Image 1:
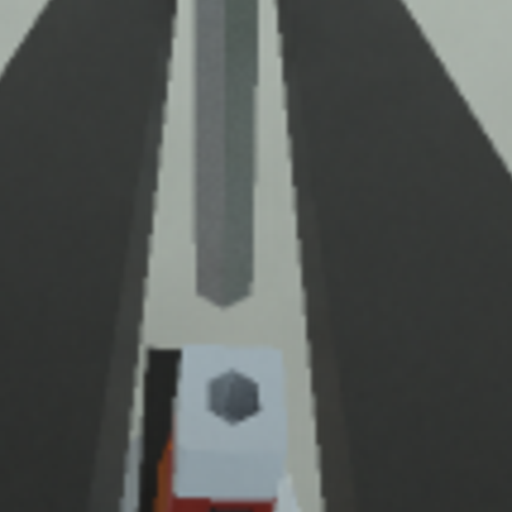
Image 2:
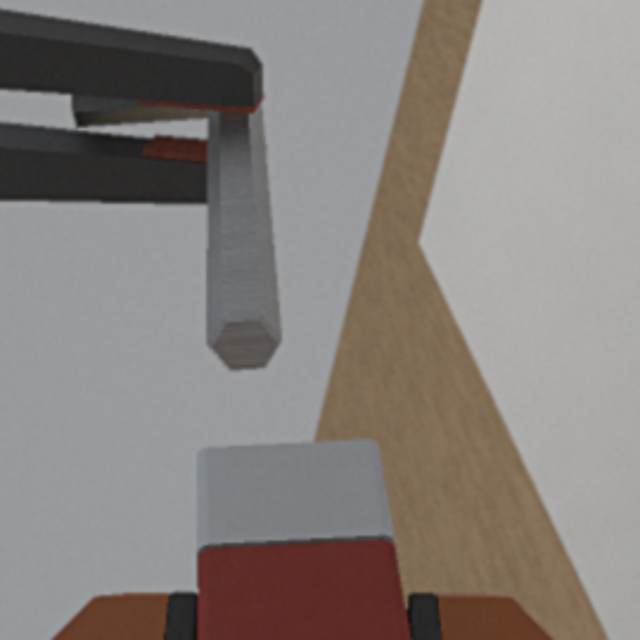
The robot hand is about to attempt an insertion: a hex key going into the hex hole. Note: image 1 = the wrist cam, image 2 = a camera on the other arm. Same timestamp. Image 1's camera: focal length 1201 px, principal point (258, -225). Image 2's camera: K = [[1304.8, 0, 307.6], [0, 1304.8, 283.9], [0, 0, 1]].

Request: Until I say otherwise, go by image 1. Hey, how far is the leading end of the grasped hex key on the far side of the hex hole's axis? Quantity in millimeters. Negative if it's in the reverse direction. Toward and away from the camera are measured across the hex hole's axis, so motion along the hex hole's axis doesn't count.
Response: -3.6

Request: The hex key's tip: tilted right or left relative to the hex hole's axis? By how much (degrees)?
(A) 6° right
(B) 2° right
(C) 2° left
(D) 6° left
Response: A
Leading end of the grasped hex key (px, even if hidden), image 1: (224, 283)
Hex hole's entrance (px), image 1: (233, 396)
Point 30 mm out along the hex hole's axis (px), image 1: (259, 244)
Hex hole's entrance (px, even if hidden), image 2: (288, 502)
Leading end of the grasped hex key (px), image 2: (244, 345)
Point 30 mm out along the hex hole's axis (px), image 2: (270, 291)
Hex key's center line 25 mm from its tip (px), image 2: (239, 228)
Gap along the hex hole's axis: 26.2 mm
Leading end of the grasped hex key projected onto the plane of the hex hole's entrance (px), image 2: (255, 536)
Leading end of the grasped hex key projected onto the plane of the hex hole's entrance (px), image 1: (203, 416)

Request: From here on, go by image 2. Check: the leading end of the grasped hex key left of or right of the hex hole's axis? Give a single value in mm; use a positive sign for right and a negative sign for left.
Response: -3.1

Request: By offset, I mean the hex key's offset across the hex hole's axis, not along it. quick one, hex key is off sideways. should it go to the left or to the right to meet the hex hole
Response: to the right

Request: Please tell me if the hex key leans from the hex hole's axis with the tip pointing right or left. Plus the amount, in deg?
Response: 0°
